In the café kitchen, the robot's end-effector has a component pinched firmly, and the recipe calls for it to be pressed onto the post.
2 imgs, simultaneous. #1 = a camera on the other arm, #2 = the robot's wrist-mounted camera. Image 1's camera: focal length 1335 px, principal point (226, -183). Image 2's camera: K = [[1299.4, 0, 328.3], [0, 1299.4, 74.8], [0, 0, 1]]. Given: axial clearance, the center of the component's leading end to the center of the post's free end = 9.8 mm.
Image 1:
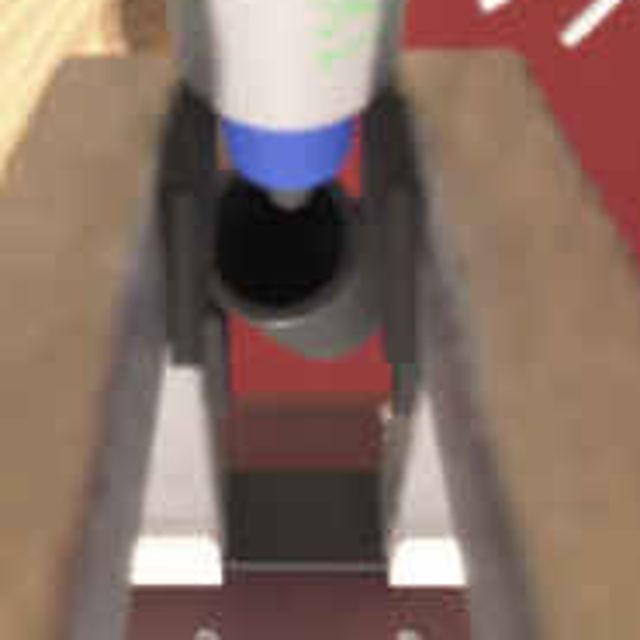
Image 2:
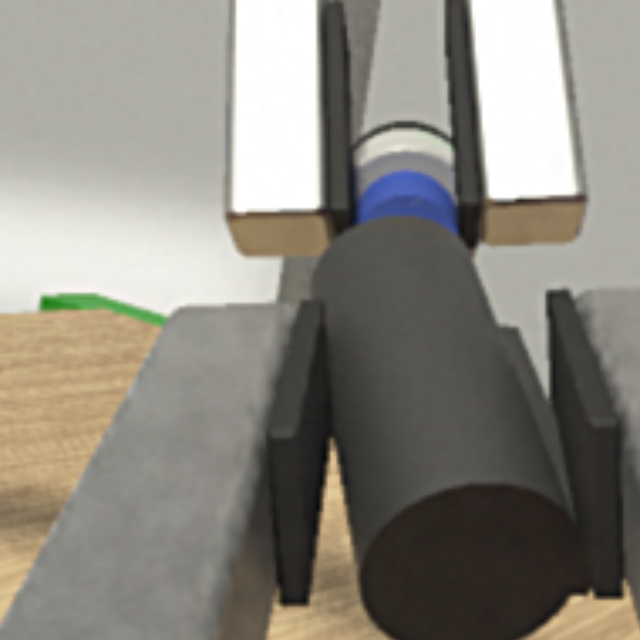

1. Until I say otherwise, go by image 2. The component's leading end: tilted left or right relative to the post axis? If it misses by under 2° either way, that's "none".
left

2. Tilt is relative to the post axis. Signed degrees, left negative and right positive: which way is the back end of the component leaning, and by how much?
+9°

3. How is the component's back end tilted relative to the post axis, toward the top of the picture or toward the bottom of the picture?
down

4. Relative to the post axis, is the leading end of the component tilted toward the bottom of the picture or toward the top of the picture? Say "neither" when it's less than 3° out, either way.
up

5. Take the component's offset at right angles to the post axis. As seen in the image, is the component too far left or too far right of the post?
Too far left

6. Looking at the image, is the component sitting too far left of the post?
Yes
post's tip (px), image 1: (289, 188)
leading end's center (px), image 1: (275, 235)
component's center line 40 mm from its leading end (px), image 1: (320, 285)
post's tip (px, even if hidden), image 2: (407, 263)
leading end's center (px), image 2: (393, 287)
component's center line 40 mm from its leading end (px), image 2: (468, 559)
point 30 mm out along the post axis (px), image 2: (408, 334)
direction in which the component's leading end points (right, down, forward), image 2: [-0.11, -0.41, 0.91]
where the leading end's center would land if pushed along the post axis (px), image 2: (393, 266)
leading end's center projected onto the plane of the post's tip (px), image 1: (273, 186)

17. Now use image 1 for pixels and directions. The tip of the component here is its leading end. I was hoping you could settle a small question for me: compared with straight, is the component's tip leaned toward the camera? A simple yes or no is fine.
Yes

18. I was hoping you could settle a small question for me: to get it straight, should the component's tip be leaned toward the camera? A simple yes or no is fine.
No
